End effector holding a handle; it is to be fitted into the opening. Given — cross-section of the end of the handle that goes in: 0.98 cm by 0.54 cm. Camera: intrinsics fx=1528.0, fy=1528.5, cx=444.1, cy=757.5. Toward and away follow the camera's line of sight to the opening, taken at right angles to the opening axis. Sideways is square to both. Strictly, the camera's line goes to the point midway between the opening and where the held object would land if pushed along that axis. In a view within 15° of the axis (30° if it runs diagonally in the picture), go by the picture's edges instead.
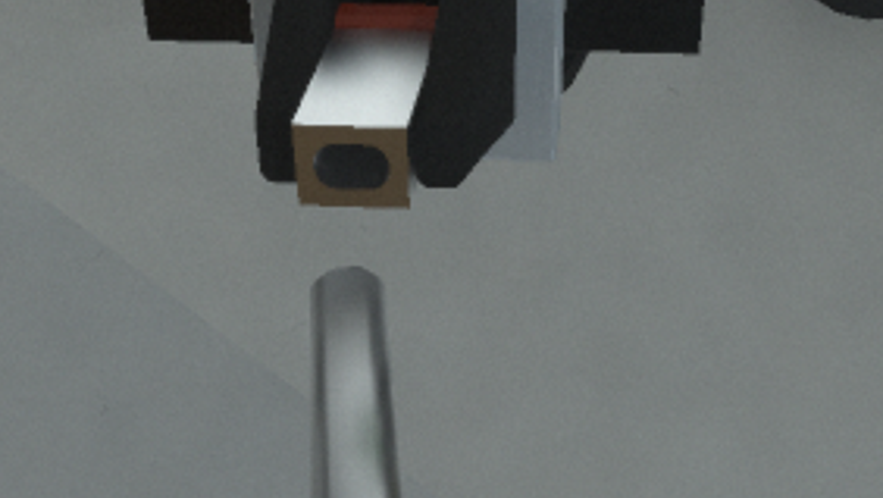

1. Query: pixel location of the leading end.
(346, 279)
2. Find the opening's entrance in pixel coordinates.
(351, 167)
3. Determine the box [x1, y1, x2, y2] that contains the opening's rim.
[313, 144, 389, 190]
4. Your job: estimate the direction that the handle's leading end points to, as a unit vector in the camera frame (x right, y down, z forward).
[-0.07, -0.69, 0.72]
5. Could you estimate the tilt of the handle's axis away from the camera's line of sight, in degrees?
27 degrees
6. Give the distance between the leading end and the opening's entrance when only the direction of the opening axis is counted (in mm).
27.8 mm
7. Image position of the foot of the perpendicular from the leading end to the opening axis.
(316, 262)
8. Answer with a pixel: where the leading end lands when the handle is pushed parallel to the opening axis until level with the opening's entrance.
(378, 183)
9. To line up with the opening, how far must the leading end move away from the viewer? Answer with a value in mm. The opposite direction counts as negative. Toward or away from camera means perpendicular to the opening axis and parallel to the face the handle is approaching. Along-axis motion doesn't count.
-0.6
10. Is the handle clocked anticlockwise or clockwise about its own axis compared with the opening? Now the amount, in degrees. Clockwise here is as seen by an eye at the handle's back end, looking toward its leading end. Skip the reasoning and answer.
Anticlockwise, 4 degrees
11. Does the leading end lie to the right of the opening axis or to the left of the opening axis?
Right
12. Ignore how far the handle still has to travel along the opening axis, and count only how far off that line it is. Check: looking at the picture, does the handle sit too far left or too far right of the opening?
Too far right
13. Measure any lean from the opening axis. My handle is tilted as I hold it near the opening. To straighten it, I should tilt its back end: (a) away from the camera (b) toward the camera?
a
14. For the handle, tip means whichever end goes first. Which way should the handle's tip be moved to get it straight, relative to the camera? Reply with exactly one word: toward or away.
toward
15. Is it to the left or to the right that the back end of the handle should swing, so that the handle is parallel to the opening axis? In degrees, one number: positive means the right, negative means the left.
-10
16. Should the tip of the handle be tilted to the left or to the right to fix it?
The tip should be tilted to the right.
